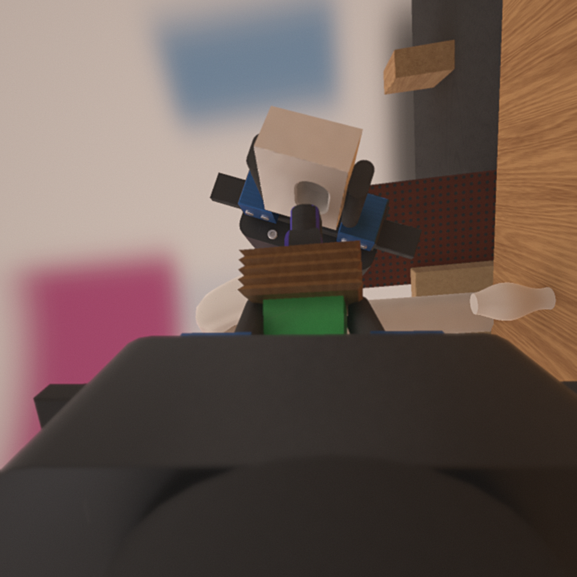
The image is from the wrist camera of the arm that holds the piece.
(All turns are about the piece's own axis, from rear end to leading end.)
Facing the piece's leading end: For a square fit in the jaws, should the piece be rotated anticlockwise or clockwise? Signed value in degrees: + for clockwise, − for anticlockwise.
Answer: -9
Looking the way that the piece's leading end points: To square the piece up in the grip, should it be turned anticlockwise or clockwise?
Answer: Clockwise
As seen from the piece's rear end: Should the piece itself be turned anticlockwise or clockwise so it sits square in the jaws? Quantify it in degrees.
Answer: Clockwise, 9 degrees
